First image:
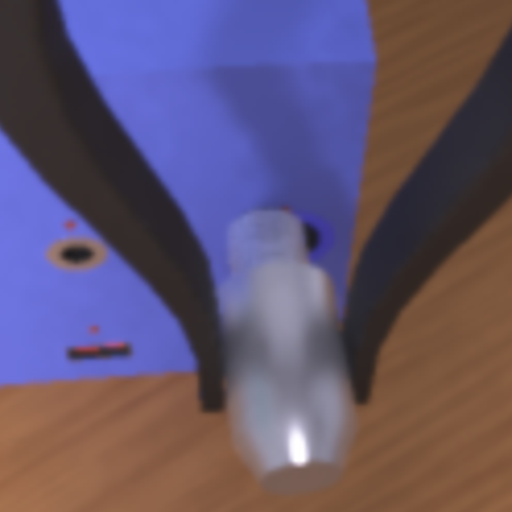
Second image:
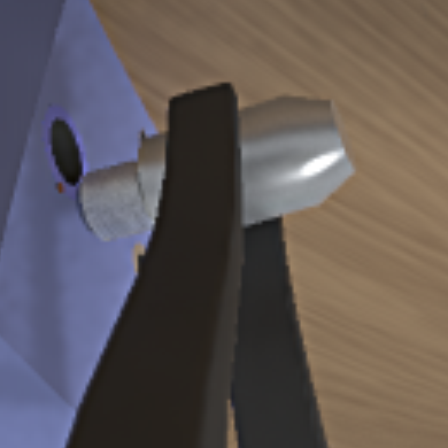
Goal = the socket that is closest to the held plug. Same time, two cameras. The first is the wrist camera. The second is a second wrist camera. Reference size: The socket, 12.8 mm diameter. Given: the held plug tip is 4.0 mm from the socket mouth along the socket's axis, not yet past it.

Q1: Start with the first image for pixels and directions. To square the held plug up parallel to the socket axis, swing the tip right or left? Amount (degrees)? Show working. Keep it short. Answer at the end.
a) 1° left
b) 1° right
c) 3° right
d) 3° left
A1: Tip at (263, 222)
30 mm back along its center line: (287, 385)
If it were straight, that would be at (277, 386)
The difference has a component of 10.7 px right
At about 6.67 px/mm, that's 10.7 / 6.67 = 1.6 mm
Its back end leans asin(1.6 / 30) = 3° that way, so its tip points left
So: c

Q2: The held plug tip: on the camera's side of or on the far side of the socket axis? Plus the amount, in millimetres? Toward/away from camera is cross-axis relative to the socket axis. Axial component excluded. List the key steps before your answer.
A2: The first image: tip at (263, 222), socket at (283, 240)
The second image: tip at (88, 208), socket at (66, 152)
Let g be the gap along the axis, d the offset away from the first image's camera, and s the offset to the right in the first image
s ≈ -3.1 mm
In the first image it looks -3.3 mm out along the axis: 0.83 g + 0.55 d = -3.3
In the second image it looks 10.4 mm across the axis (down is positive): -0.69 d - 0.73 s = 10.4
Solving: g = 3.8 mm, d = -11.8 mm
So: Camera's side, 11.8 mm

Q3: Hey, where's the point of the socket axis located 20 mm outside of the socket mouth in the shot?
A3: (293, 341)

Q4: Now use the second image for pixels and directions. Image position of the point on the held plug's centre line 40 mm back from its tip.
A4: (312, 146)

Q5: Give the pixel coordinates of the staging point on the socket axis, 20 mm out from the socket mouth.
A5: (169, 127)

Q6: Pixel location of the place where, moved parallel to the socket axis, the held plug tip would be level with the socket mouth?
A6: (67, 212)

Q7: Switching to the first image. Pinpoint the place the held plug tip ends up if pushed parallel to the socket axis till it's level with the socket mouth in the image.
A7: (261, 202)

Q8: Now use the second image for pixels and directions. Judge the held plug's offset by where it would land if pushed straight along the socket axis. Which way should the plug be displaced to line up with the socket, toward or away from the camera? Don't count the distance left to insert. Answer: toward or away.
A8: away

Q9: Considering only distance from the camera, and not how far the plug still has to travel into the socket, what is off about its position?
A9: It is too close to the camera

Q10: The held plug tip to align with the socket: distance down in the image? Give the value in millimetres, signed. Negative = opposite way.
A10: -10.7
